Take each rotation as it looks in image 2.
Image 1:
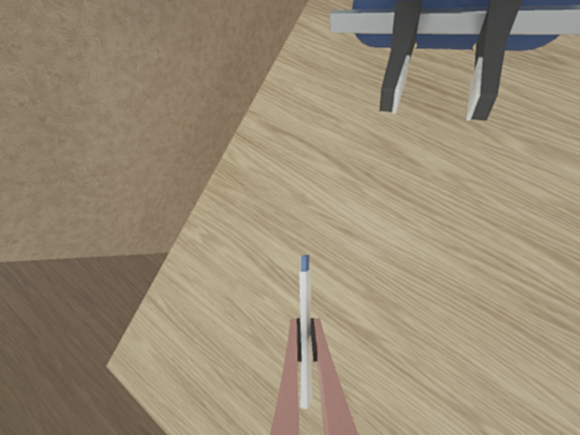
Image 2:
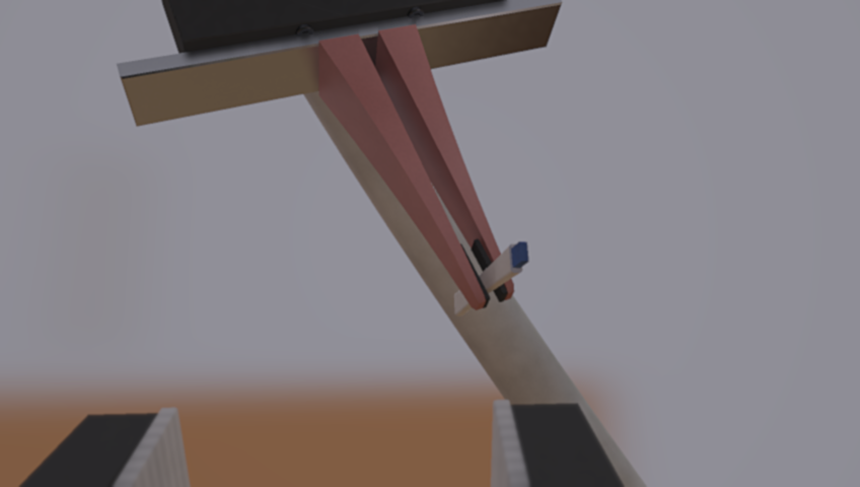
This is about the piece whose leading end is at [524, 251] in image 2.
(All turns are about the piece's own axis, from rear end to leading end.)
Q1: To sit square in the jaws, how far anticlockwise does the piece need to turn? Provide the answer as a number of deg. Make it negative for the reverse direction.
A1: +18
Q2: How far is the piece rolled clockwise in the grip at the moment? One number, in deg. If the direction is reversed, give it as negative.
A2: +18
